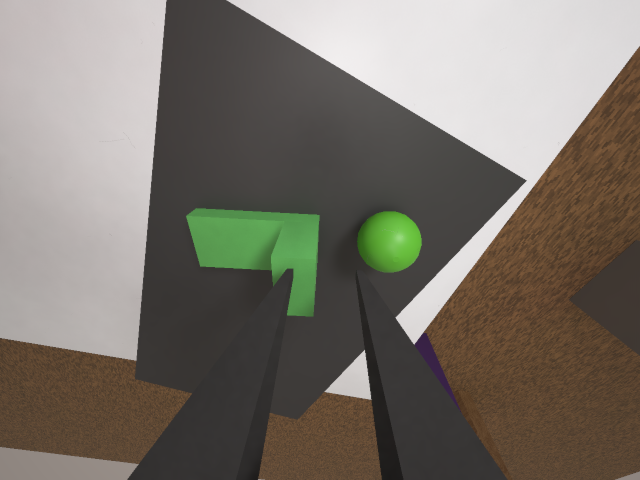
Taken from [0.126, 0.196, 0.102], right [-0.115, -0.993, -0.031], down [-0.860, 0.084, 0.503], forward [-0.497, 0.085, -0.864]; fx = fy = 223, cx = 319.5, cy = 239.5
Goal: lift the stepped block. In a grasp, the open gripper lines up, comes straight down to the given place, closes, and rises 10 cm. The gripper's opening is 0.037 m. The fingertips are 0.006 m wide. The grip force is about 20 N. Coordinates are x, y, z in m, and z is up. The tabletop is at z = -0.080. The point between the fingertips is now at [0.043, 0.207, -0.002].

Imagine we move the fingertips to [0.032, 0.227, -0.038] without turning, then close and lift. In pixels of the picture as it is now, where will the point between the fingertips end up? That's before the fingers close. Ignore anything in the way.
[300, 256]

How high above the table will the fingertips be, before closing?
0.042 m

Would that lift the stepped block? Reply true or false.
true

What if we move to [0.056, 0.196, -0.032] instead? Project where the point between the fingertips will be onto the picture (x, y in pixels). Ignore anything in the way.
[338, 228]

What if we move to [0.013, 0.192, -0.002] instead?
[351, 307]

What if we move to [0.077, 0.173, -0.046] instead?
[369, 188]

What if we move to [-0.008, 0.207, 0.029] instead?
[332, 375]
